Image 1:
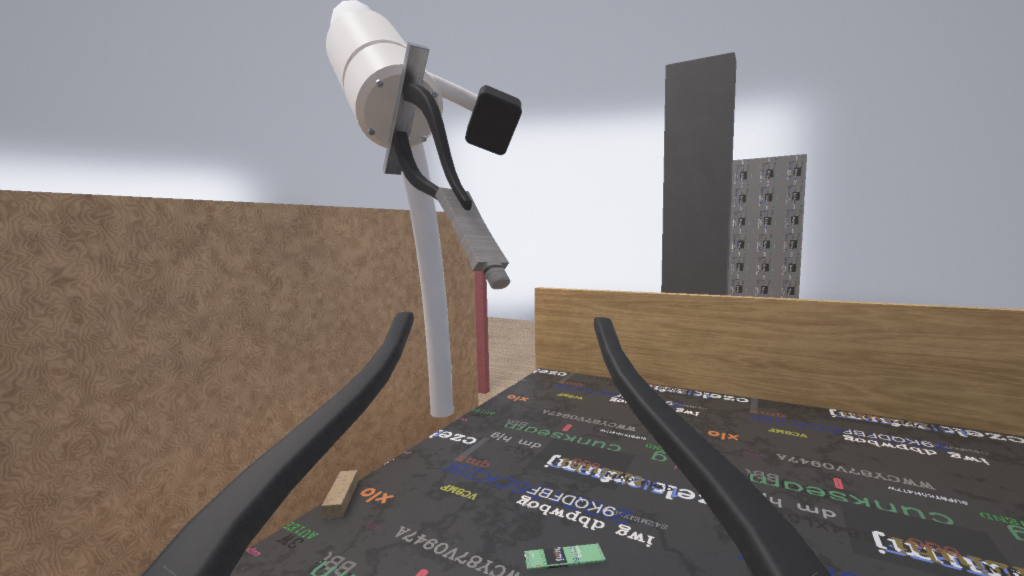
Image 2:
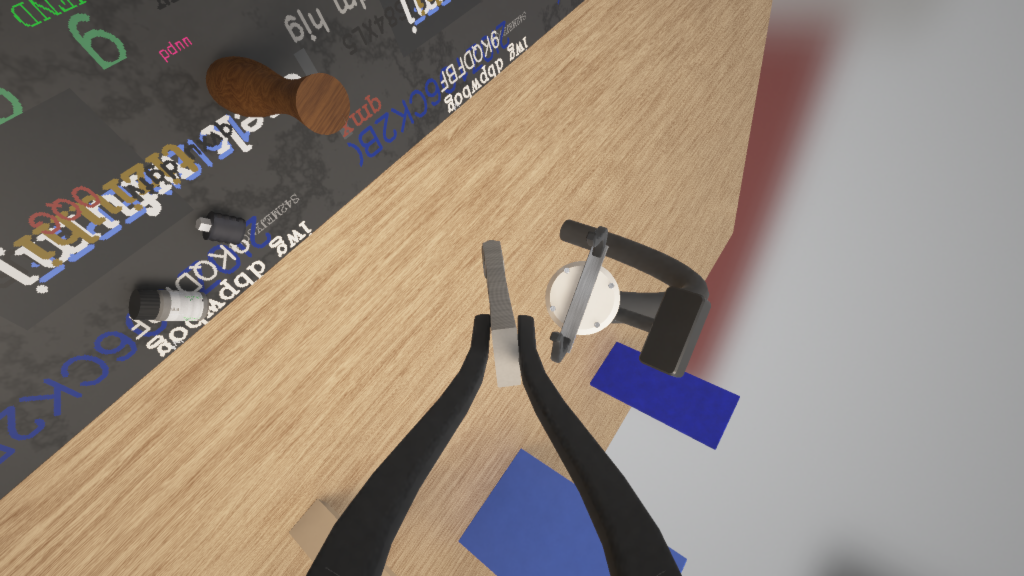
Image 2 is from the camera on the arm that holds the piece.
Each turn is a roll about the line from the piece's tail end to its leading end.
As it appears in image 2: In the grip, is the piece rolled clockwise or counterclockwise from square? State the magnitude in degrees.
counterclockwise, 6°

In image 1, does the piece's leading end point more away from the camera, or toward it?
toward

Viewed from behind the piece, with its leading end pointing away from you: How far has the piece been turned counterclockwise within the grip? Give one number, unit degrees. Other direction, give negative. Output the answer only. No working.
+6

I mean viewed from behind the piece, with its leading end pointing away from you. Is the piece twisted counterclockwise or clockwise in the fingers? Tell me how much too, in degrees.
counterclockwise, 6°
